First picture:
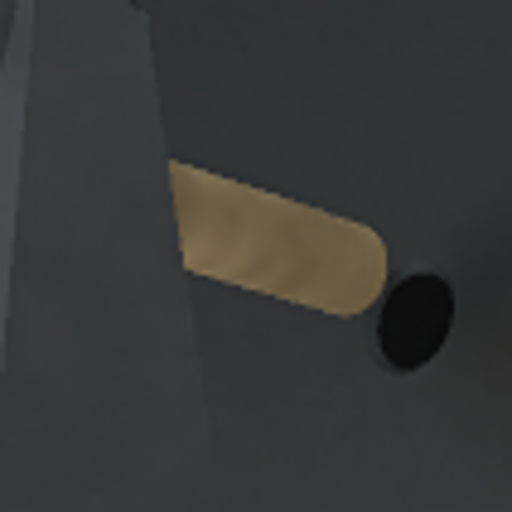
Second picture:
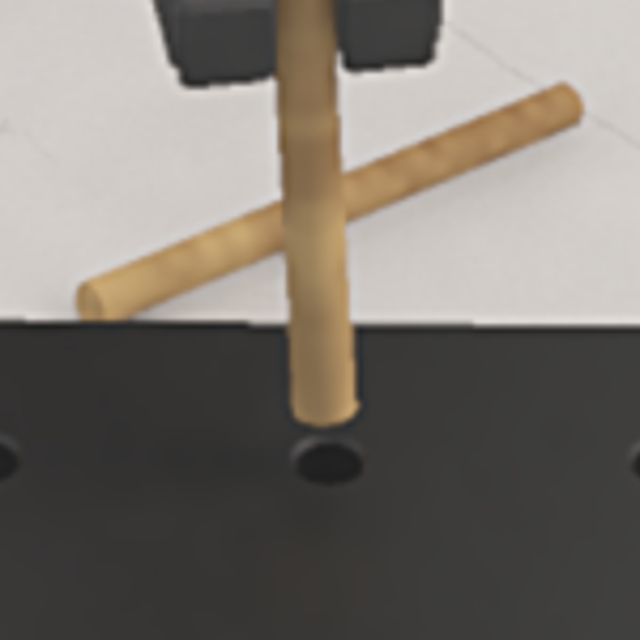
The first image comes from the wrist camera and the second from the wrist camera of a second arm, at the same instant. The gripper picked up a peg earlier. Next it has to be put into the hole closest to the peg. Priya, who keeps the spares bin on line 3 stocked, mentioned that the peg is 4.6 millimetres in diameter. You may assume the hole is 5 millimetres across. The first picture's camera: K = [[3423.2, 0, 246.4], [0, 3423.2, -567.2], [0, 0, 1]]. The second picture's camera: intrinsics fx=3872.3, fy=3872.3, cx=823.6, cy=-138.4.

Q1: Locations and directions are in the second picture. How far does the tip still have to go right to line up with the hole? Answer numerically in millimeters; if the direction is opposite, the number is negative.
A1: 0
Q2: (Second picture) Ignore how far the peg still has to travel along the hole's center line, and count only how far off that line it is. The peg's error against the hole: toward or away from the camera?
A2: Toward
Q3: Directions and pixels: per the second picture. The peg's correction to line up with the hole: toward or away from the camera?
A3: Away
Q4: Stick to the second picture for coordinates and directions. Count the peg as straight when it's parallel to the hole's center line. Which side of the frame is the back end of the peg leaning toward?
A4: Left
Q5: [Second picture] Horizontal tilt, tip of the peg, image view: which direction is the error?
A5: Right
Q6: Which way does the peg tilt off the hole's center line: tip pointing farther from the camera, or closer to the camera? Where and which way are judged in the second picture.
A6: closer
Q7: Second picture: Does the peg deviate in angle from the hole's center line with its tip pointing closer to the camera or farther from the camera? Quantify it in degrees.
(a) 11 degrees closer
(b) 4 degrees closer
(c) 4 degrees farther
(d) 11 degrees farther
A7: a
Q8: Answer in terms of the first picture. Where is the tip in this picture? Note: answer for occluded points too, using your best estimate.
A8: x=356, y=271
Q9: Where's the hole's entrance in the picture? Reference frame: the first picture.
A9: x=409, y=316
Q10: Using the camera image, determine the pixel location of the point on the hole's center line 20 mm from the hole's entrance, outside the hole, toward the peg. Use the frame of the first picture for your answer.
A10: x=143, y=184
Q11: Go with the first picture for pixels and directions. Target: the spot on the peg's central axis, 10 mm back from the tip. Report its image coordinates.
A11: x=243, y=235
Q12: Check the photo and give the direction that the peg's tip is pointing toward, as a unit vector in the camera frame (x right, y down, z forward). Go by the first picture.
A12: [0.57, 0.35, 0.75]
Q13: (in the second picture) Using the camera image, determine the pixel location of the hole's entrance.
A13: x=329, y=459
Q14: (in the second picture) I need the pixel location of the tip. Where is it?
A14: x=324, y=417
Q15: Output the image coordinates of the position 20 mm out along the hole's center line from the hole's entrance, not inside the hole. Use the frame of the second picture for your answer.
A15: x=338, y=244
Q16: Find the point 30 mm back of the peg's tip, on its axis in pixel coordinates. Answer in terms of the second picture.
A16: x=304, y=43
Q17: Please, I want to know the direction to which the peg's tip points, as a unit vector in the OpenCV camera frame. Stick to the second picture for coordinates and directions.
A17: [0.01, 0.94, 0.34]
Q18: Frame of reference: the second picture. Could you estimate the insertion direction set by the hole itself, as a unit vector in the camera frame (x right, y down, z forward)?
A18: [-0.10, 0.85, 0.51]
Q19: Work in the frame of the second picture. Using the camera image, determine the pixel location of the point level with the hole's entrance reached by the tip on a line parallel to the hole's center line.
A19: x=323, y=465
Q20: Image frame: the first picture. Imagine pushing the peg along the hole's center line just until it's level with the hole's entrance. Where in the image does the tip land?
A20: x=414, y=300
